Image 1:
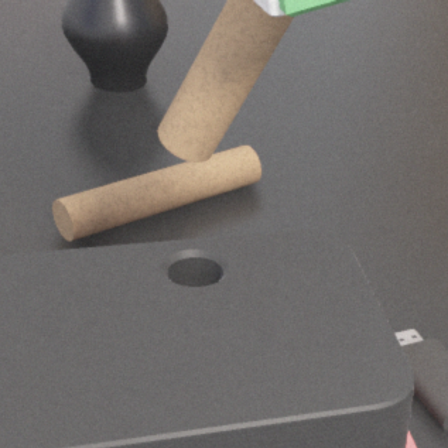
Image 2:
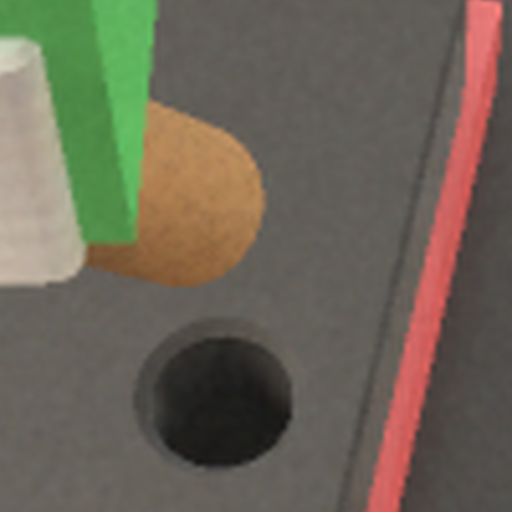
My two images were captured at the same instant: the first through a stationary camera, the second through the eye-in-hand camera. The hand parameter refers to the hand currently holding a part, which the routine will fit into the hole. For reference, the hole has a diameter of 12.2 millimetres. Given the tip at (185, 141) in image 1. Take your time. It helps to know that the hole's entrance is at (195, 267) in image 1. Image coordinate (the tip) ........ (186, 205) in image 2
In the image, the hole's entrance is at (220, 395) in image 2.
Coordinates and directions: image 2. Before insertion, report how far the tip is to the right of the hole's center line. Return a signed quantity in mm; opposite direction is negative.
+0.4
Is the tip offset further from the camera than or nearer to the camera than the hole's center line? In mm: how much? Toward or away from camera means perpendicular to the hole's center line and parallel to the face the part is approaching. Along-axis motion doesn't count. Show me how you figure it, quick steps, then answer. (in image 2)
Image 2: tip at (186, 205), hole at (220, 395)
Image 1: tip at (185, 141), hole at (195, 267)
Let g be the gap along the axis, d the offset away from image 2's camera, and s the offset to the right in image 2
s ≈ 0.4 mm
In image 2 it looks 13.9 mm out along the axis: 0.4 g + 0.92 d = 13.9
In image 1 it looks 25.7 mm out along the axis: 0.83 g - 0.31 d + 0.47 s = 25.7
Solving: g = 31.3 mm, d = 1.5 mm
Answer: 1.5 mm further
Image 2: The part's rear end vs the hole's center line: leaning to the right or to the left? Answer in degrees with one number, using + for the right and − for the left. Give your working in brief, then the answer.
Tip at (186, 205)
10 mm back along its center line: (123, 184)
If it were straight, that would be at (172, 135)
The difference has a component of 57.8 px to the left
At about 14.96 px/mm, that's 57.8 / 14.96 = 3.9 mm
Its rear end leans asin(3.9 / 10) = 23° that way, so its tip points to the right
Answer: -23
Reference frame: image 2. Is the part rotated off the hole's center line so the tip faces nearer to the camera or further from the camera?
Further
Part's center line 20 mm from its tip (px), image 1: (227, 68)
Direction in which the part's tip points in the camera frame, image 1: [-0.53, 0.60, 0.60]
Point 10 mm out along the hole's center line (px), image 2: (210, 347)
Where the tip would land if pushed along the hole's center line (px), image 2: (222, 379)
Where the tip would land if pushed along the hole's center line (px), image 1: (188, 268)
